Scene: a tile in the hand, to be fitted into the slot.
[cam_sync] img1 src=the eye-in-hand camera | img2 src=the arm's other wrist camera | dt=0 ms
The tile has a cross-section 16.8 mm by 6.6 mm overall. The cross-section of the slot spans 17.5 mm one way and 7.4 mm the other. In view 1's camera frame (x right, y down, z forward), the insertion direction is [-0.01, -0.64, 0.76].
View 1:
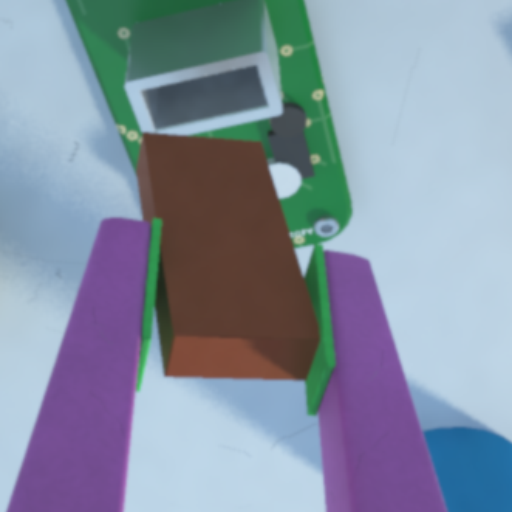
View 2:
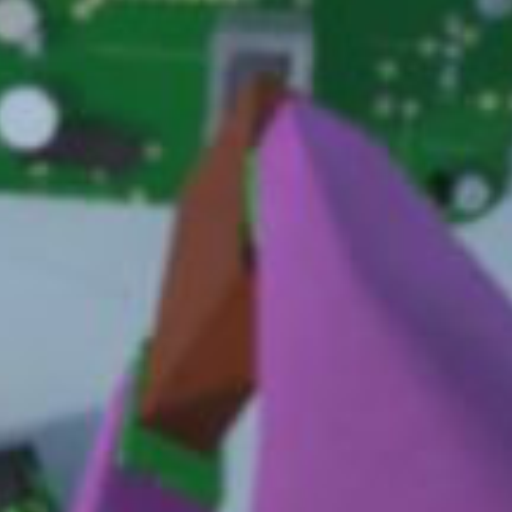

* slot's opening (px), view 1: [204, 98]
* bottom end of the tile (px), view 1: [198, 155]
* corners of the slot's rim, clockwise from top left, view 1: [140, 91], [256, 65], [267, 106], [155, 130]
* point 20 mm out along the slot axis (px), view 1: [203, 183]
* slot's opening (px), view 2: [256, 126]
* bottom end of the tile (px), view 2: [244, 146]
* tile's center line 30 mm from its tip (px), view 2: [229, 298]
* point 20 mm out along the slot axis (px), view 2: [251, 179]
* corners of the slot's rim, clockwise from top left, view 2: [229, 49], [294, 53], [283, 200], [220, 196]
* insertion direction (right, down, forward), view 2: [0.04, -0.28, 0.96]
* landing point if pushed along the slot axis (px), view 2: [248, 116]
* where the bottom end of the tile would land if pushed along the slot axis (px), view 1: [199, 106]

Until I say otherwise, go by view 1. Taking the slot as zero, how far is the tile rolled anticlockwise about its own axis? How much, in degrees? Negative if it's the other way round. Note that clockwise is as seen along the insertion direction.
-26

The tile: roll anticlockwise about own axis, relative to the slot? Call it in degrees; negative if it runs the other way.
-26

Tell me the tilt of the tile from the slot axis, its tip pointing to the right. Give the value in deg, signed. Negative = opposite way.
-8

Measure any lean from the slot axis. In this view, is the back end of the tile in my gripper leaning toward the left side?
No

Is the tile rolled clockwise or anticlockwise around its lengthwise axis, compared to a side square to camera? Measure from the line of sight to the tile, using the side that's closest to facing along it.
clockwise

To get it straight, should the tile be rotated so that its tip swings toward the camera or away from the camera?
Toward the camera

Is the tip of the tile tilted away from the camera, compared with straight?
Yes

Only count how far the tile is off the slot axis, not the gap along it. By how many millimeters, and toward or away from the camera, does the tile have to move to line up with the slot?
1 mm toward the camera.
